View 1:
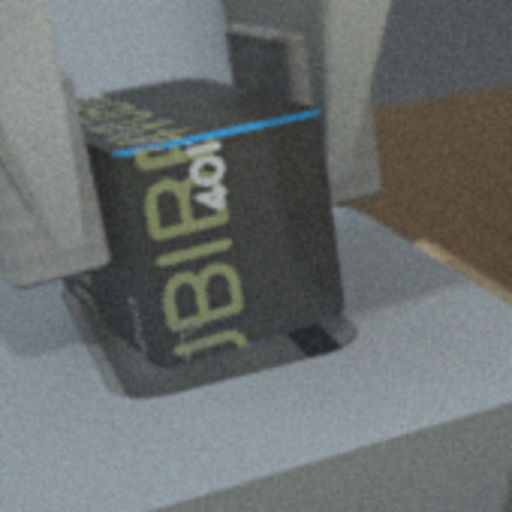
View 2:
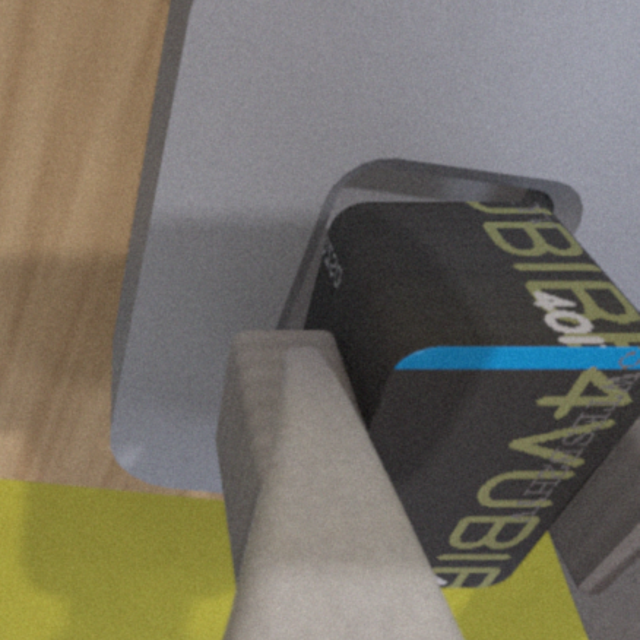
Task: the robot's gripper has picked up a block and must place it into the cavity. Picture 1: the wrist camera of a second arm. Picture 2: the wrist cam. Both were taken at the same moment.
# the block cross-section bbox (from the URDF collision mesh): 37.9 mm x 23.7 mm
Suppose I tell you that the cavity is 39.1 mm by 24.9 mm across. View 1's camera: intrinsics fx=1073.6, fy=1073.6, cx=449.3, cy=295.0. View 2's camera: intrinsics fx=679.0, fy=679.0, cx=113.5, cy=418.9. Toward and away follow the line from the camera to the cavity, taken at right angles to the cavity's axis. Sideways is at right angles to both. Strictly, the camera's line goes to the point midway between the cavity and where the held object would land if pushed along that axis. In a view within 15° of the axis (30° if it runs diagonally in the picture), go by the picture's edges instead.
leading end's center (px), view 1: [197, 295]
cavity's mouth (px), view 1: [199, 310]
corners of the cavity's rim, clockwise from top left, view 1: [71, 285], [248, 248], [351, 340], [132, 396]
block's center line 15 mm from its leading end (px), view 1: [175, 179]
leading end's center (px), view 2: [394, 342]
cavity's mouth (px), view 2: [390, 332]
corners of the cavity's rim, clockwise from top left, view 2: [354, 171], [577, 203], [414, 445], [251, 427]
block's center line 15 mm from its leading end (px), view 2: [434, 430]
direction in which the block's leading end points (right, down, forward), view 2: [0.00, -0.72, 0.69]
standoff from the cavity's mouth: 2.0 mm
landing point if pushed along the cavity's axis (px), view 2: [390, 332]
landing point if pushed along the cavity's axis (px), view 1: [199, 310]
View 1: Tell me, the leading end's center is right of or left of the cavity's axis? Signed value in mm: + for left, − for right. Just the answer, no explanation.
0.0
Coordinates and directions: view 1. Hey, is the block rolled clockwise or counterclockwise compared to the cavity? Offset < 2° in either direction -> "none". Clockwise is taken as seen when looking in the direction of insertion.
counterclockwise
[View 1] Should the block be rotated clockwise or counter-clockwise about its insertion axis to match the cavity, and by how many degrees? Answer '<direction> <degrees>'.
clockwise 8
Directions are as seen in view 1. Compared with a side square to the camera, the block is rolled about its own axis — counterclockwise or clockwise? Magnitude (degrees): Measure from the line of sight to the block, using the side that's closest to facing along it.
19° counterclockwise
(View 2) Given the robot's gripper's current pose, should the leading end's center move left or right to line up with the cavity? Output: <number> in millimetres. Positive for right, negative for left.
-0.1
